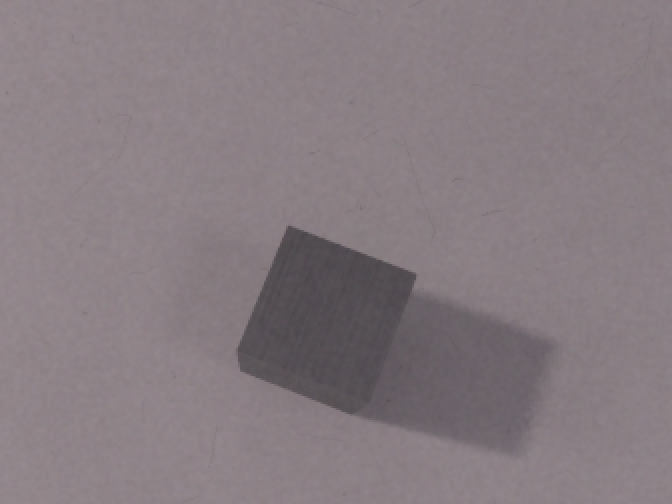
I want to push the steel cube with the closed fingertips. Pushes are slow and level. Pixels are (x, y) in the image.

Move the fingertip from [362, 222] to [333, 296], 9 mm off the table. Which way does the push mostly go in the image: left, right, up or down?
down

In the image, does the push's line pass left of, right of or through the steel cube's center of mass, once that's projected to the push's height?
Through it

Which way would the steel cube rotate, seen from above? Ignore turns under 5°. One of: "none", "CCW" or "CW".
none
